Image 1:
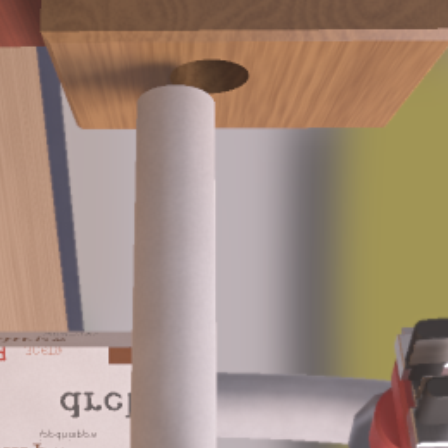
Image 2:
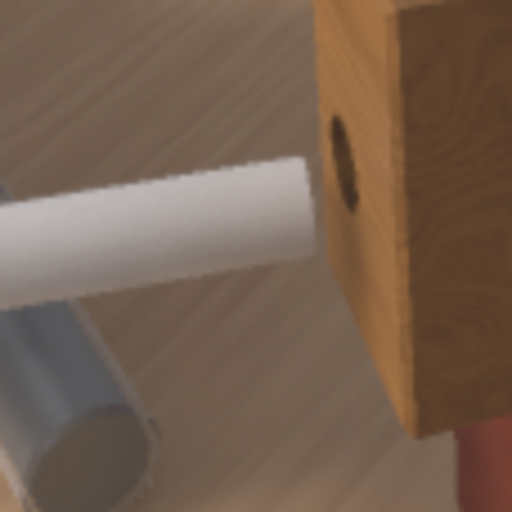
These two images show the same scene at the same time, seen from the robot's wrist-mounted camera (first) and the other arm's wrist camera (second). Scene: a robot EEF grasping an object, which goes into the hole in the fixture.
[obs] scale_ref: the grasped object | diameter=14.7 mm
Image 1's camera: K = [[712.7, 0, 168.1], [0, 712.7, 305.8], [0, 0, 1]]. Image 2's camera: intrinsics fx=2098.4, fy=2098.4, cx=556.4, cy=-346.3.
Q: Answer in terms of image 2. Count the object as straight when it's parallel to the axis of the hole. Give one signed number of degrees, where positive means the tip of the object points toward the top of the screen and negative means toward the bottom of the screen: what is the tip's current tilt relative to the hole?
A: -3.4
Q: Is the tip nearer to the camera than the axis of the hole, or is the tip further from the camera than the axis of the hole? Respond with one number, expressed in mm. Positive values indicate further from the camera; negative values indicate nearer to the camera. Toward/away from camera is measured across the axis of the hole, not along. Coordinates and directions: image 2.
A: 4.3
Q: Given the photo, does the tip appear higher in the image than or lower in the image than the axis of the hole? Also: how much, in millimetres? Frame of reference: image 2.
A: 4.8 mm lower
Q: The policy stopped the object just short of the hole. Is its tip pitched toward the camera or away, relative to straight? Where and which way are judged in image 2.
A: Its tip is pitched toward the camera.
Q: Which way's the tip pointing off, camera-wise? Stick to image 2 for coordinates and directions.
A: Toward the camera.
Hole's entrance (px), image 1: (209, 77)
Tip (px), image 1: (175, 105)
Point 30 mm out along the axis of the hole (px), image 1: (210, 232)
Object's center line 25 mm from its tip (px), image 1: (174, 231)
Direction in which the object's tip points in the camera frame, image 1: [0.01, -0.97, 0.22]
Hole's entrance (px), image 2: (344, 163)
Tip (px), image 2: (307, 205)
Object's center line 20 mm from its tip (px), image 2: (174, 228)
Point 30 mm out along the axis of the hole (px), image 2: (145, 209)
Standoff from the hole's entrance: 5.8 mm
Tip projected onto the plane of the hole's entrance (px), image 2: (344, 196)
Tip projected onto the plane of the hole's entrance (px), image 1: (175, 76)
